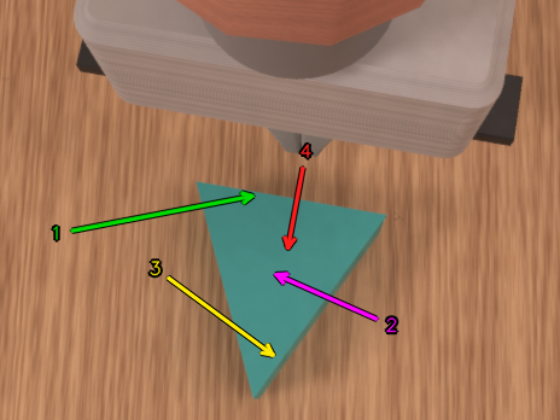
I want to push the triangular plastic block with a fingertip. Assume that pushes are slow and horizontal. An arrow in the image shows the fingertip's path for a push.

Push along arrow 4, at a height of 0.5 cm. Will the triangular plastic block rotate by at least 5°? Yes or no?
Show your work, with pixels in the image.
The push goes from [302, 168] to [287, 247].
In the image, it goes mostly down.
The center of mass is at [280, 270]. Projected to the push's height, it's at [281, 275].
The push's line passes through the center of mass.
Pushing down, through the center of mass, slides it with almost no turn.
Answer: No
